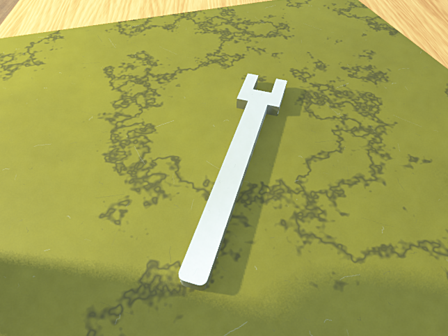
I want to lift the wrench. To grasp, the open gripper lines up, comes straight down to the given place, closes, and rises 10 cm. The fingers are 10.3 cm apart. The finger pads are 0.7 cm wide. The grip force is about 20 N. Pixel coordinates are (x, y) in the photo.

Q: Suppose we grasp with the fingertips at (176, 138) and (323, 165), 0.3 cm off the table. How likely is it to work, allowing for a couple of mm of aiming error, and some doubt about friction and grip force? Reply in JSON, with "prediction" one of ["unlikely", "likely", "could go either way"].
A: {"prediction": "likely"}
